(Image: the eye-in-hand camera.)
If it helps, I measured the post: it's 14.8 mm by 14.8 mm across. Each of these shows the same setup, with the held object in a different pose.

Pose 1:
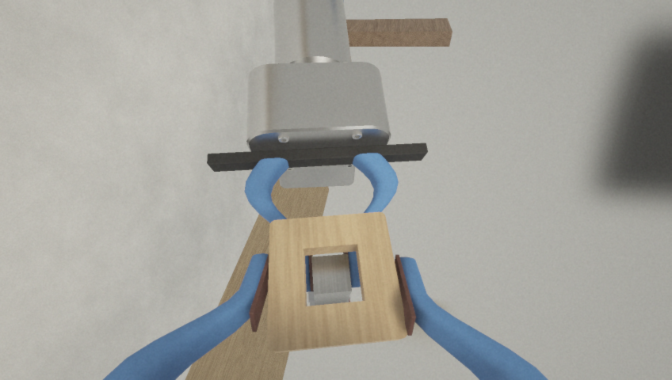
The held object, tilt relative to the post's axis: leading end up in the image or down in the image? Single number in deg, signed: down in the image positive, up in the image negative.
1
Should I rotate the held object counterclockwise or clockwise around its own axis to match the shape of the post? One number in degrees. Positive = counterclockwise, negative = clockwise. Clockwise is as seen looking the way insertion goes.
0
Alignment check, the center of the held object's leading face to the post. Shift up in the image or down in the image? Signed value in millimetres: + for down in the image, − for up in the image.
-5
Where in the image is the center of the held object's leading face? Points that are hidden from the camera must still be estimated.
[332, 279]

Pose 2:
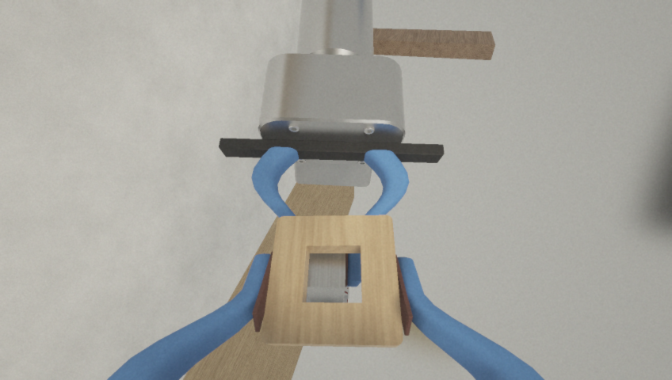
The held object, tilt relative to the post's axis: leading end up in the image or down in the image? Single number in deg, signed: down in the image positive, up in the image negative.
2
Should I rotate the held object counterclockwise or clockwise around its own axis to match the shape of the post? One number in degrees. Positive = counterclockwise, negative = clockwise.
0
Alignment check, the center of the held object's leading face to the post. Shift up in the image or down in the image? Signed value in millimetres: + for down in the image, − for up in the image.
-6
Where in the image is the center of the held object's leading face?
[334, 279]

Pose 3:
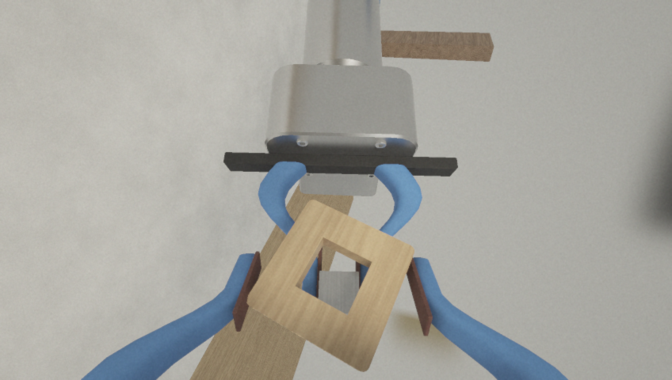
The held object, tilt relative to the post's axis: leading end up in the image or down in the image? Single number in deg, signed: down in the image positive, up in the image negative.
-1
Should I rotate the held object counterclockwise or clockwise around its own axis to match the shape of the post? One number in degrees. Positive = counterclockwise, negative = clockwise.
26
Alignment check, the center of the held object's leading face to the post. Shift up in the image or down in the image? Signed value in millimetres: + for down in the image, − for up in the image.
4
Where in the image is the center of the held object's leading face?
[334, 279]

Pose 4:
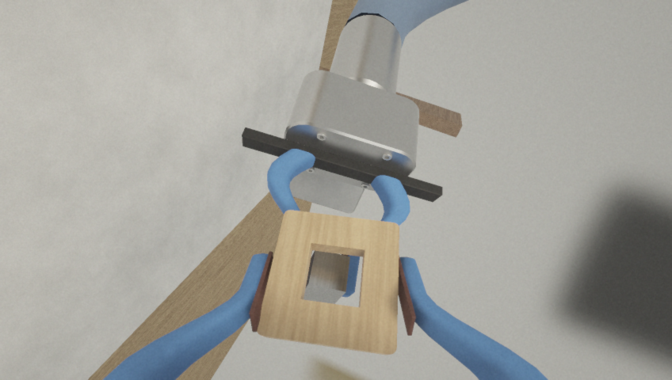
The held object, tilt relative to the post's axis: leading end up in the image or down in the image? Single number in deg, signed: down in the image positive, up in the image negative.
-6
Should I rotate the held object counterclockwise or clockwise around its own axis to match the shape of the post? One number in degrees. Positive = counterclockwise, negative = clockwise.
-2
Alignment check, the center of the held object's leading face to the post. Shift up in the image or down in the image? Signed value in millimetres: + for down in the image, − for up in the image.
-7
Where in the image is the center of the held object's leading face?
[334, 279]

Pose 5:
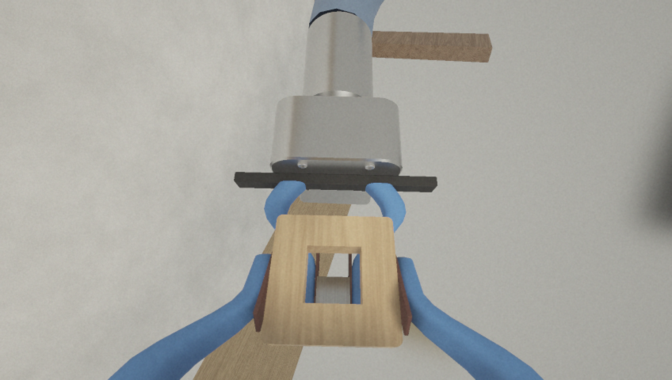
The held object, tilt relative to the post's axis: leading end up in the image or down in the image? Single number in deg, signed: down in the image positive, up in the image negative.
0
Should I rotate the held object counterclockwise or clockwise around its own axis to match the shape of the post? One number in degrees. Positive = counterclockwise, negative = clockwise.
0
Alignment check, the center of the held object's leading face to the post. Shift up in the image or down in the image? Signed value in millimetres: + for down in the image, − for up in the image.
0
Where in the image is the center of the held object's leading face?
[333, 279]

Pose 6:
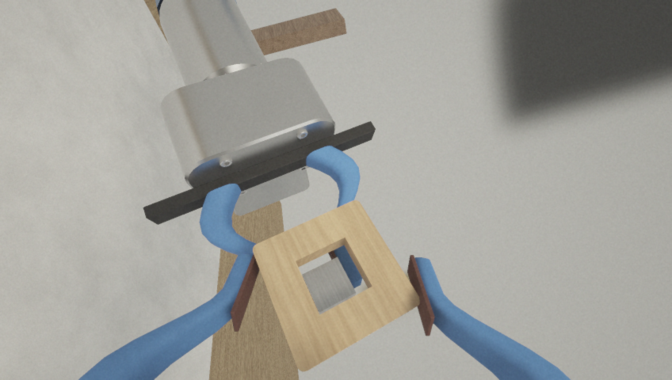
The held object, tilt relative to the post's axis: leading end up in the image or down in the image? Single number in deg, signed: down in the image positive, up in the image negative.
0
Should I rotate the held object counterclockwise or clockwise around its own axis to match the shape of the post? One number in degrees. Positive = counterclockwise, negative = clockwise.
0
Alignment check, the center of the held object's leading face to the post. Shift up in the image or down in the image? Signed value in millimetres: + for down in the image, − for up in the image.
1
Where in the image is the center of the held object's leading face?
[333, 279]

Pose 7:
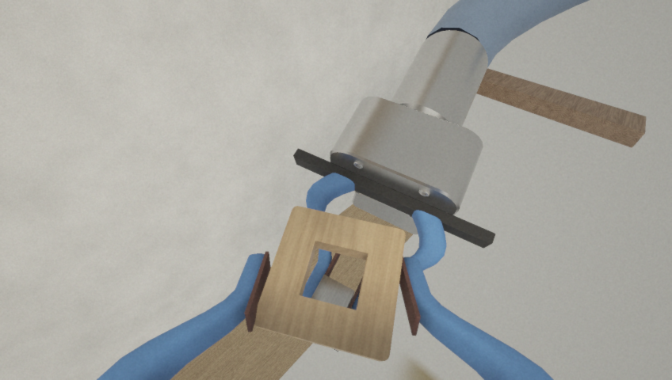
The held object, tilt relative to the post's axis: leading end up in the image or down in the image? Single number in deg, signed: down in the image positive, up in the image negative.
-2
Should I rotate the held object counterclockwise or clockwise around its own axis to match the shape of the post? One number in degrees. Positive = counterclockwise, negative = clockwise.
-14
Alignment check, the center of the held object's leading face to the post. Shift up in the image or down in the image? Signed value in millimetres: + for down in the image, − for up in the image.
2
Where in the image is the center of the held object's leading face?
[334, 279]

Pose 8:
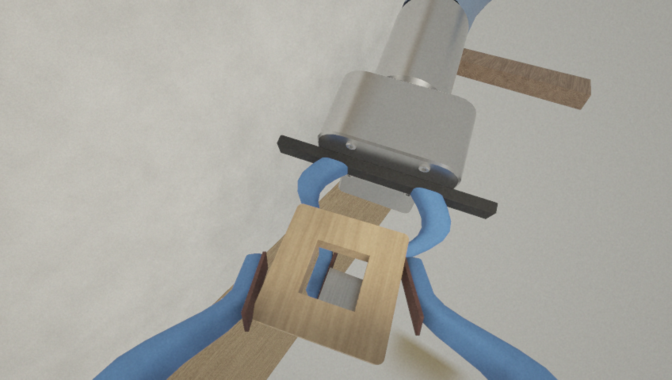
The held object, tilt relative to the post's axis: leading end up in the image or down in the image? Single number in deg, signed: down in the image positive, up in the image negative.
1
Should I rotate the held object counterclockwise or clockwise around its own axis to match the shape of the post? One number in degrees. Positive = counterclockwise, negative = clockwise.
-2
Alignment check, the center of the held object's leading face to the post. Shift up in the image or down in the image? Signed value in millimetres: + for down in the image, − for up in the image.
3
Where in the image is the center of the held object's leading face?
[335, 279]
